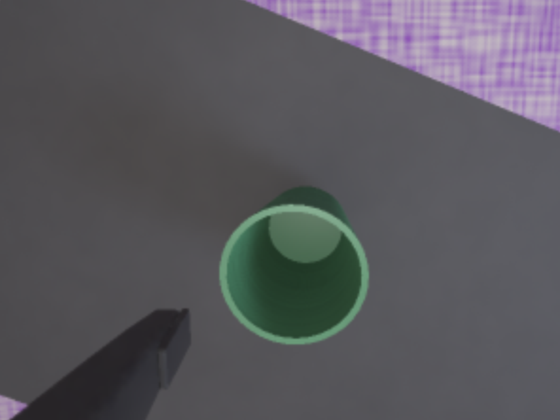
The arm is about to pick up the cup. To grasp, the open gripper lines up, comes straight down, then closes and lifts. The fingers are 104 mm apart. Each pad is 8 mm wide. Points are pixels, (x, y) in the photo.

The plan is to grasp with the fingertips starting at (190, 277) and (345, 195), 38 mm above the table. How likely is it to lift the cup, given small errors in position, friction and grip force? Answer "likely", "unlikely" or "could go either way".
could go either way
